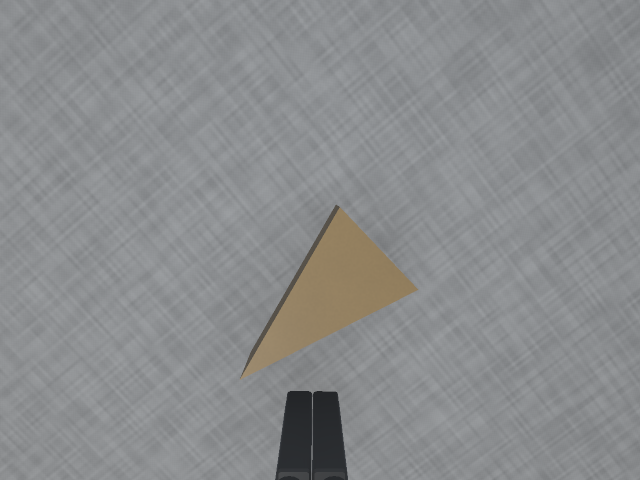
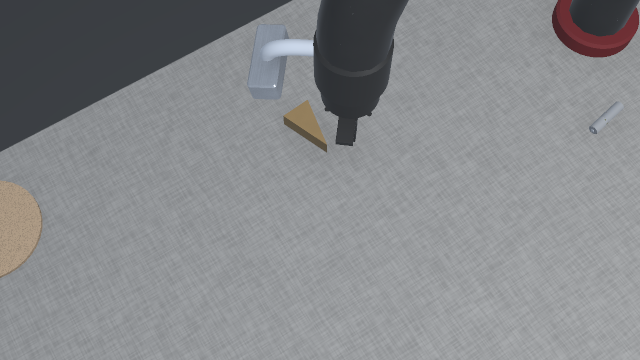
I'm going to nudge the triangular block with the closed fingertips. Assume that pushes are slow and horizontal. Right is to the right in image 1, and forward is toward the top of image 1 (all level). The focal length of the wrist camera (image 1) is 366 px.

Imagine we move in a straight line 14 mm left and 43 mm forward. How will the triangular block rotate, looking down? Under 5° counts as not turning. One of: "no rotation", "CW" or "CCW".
CW

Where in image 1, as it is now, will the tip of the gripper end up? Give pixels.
(265, 286)
